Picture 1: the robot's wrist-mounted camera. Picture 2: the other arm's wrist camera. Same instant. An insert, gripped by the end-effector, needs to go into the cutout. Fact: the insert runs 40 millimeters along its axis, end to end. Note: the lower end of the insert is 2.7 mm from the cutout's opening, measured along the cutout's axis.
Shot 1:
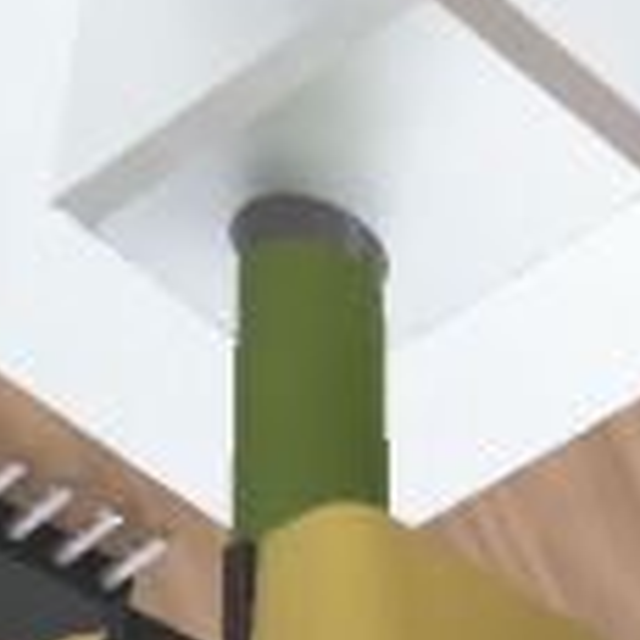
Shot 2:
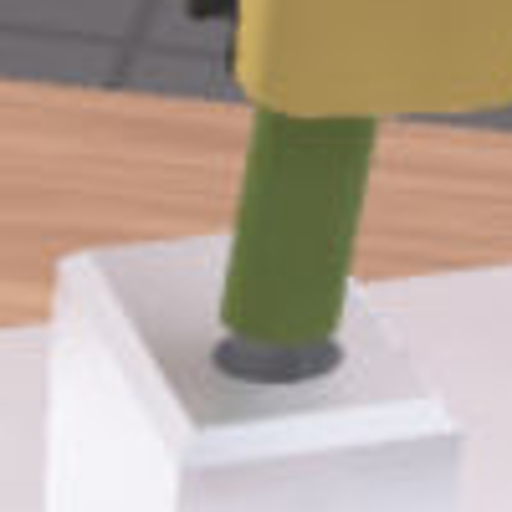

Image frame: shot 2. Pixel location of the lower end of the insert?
(279, 319)

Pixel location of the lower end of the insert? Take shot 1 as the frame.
(311, 286)

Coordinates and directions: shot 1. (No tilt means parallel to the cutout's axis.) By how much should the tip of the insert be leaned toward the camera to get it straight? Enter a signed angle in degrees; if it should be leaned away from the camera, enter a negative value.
-5°

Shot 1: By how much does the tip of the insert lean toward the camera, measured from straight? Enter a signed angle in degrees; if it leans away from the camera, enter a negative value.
5°

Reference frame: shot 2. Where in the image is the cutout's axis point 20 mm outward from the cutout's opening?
(296, 101)

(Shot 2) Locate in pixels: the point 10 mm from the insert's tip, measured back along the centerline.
(302, 195)

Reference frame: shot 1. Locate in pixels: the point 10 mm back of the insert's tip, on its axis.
(311, 441)

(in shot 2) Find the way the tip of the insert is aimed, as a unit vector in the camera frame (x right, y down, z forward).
[-0.11, 0.91, 0.39]

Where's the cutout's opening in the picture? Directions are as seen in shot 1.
(309, 251)

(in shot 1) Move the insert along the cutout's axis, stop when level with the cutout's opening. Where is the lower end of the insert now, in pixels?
(313, 249)

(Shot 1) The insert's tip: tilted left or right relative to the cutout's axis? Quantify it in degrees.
2° left

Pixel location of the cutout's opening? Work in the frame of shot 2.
(278, 355)

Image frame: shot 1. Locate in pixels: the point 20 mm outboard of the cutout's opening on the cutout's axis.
(295, 545)

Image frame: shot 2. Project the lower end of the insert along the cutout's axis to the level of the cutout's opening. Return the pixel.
(276, 353)

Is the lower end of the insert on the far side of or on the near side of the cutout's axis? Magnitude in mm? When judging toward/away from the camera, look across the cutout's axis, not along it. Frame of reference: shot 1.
0.2 mm to the near side
